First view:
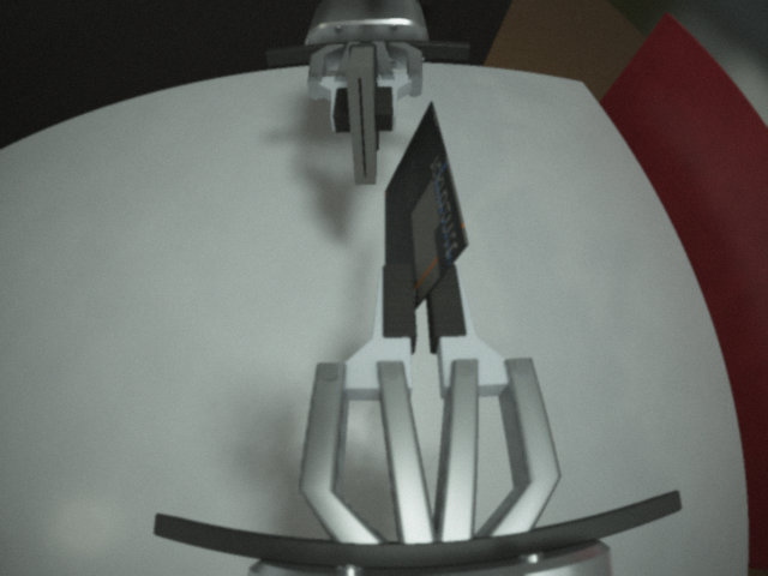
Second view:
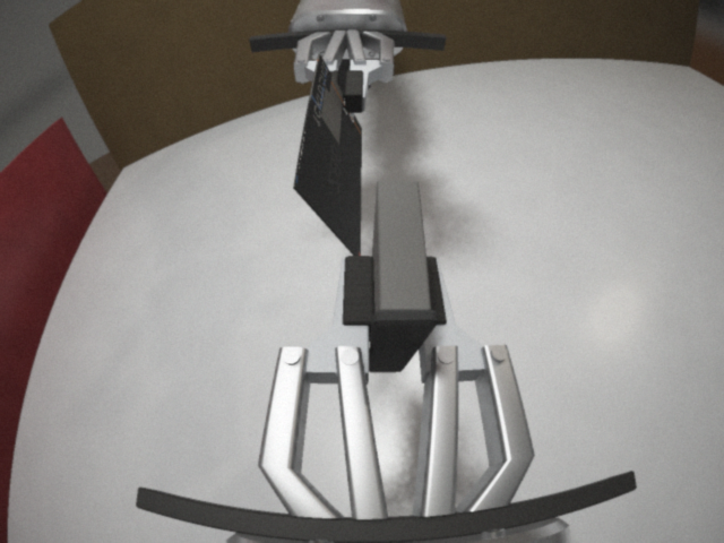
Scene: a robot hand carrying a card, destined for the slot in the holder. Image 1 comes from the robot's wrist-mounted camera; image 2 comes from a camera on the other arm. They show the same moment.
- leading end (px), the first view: x=406, y=149
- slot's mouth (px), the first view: x=362, y=131
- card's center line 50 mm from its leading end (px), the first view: x=413, y=221
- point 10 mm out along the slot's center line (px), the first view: x=361, y=141
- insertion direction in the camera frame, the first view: [-0.01, -0.79, 0.61]
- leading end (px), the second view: x=332, y=231
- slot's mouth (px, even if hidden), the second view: x=389, y=242
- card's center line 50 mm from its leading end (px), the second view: x=338, y=138
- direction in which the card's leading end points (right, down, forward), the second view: [-0.01, 0.90, -0.43]
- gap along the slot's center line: 8.1 mm
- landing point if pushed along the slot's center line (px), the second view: x=331, y=250
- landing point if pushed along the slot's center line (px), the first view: x=405, y=141
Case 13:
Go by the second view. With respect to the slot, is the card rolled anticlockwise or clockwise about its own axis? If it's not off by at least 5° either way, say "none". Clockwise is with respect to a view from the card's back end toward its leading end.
clockwise
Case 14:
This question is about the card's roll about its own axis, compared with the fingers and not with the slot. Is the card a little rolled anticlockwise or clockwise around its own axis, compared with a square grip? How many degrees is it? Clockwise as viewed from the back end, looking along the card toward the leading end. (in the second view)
clockwise, 22.1°
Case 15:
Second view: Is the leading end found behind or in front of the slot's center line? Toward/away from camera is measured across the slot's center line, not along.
behind
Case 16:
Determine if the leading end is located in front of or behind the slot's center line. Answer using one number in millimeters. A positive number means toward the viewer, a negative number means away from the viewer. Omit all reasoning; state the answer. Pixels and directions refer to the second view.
-6.1
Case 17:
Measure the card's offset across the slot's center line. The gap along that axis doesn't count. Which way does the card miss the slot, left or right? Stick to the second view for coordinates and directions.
left
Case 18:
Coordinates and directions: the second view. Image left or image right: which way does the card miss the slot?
Image left
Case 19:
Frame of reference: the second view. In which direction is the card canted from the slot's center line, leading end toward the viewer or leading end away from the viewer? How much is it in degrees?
0.0°
